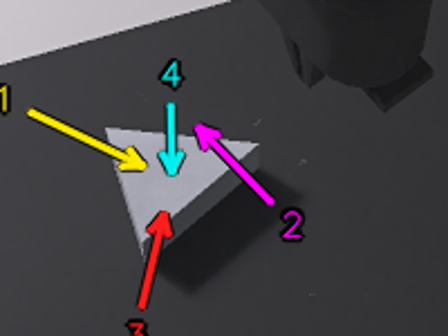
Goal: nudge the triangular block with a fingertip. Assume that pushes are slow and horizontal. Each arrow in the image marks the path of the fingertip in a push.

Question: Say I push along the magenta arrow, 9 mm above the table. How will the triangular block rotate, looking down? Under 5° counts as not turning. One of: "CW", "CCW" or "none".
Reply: CCW
